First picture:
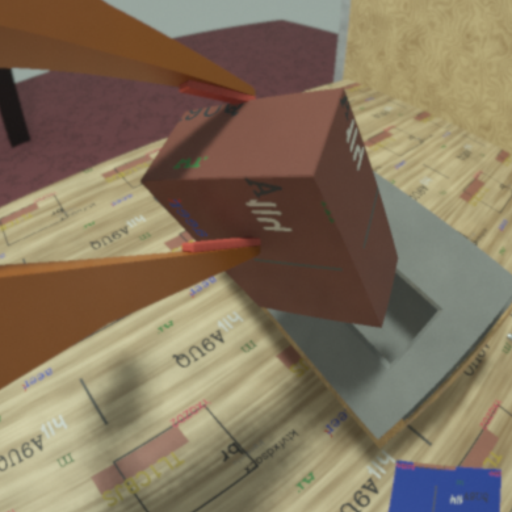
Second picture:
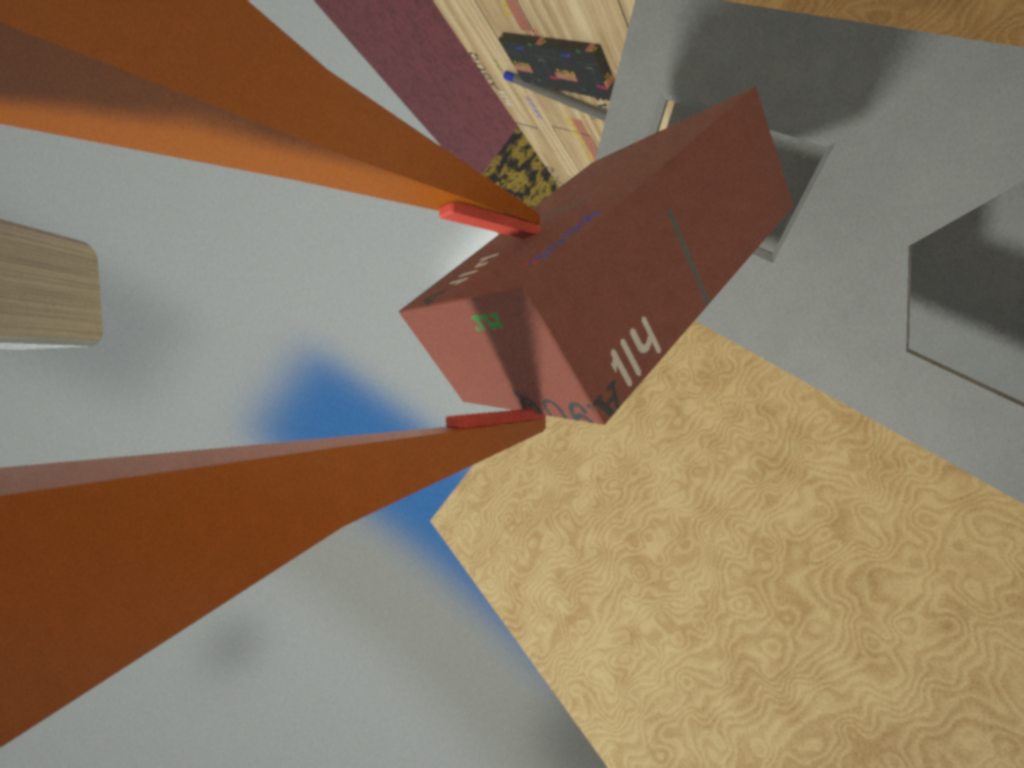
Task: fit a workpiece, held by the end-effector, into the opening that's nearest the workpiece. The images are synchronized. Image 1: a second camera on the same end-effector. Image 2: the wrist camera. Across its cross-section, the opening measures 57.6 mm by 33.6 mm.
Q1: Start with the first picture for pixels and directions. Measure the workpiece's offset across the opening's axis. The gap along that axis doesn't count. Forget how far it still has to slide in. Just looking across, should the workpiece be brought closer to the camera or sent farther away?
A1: closer
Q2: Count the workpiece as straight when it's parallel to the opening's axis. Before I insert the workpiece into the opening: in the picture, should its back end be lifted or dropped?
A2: Dropped
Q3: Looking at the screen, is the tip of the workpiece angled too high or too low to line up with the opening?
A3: Too low
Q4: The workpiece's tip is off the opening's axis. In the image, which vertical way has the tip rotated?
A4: Down
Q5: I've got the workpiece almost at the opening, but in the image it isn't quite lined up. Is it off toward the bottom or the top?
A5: top
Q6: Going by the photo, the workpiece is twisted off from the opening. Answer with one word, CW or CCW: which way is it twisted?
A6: CCW
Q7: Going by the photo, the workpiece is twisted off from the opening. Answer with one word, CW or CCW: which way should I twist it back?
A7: CW
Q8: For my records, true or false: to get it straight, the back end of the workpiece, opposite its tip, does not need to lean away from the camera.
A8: False
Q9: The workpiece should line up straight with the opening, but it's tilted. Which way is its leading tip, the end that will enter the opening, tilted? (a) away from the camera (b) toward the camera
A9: a
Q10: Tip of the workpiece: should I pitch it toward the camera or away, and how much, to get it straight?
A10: Toward, 3°
